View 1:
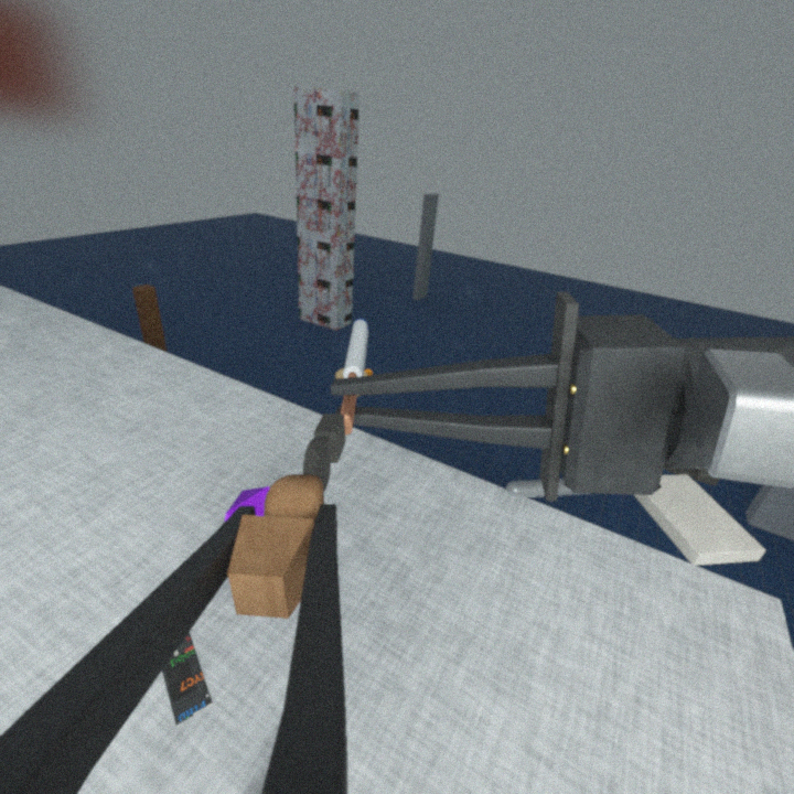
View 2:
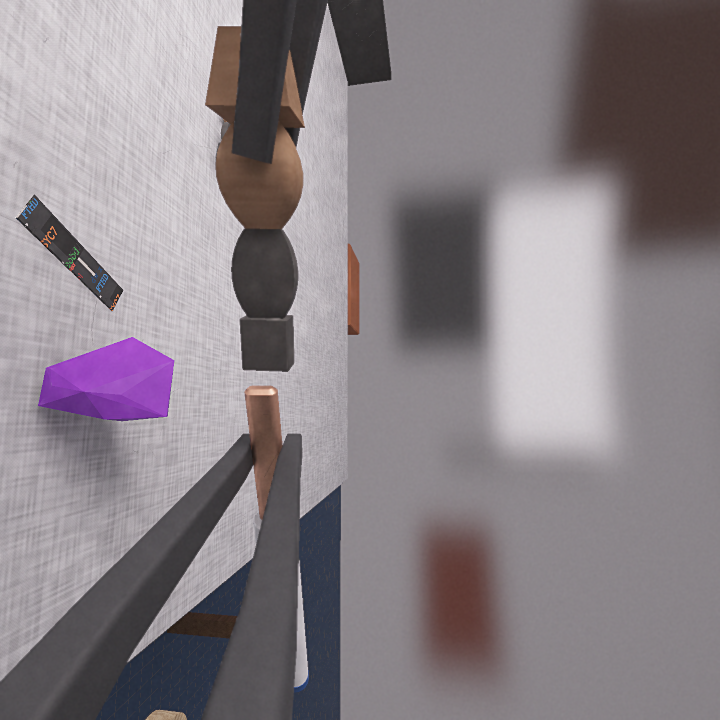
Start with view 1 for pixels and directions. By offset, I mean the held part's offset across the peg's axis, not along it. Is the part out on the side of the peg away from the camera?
No

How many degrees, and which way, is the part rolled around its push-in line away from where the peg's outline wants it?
3° clockwise.

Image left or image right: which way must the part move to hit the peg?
Image right

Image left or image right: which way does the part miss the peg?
Image left

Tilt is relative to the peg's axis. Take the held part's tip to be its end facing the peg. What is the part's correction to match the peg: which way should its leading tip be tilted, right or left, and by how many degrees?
Left, 7 degrees

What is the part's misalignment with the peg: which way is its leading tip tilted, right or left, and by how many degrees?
Right, 7 degrees

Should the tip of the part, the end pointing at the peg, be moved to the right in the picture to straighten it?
No
